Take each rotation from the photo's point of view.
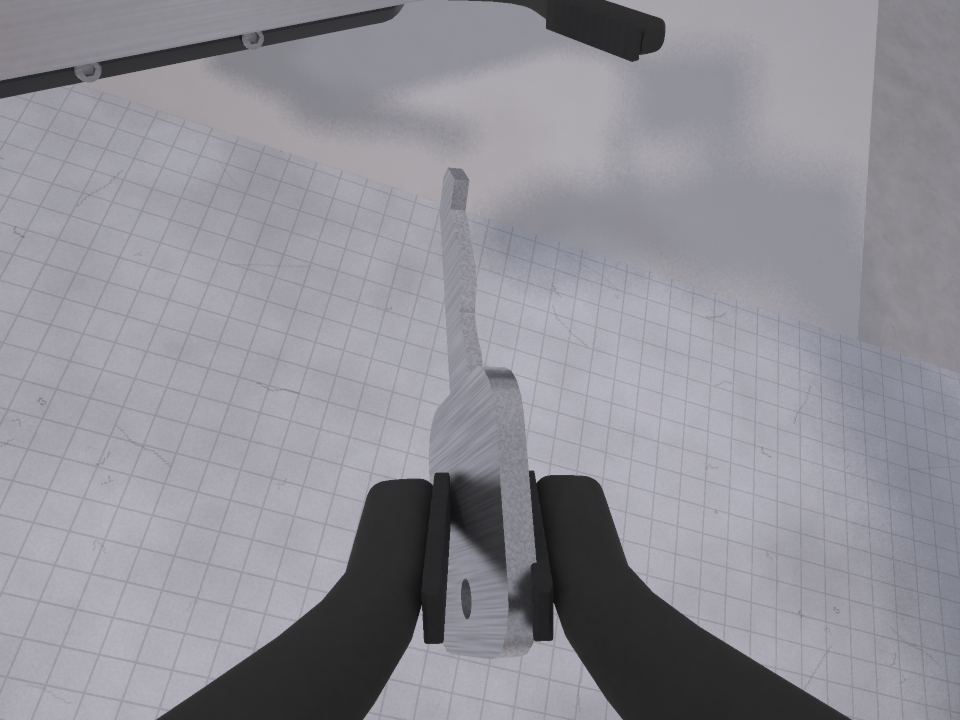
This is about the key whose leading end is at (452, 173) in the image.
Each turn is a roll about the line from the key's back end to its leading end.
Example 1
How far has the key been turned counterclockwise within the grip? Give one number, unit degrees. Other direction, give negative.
-17

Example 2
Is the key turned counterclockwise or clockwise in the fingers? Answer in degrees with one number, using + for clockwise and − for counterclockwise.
17
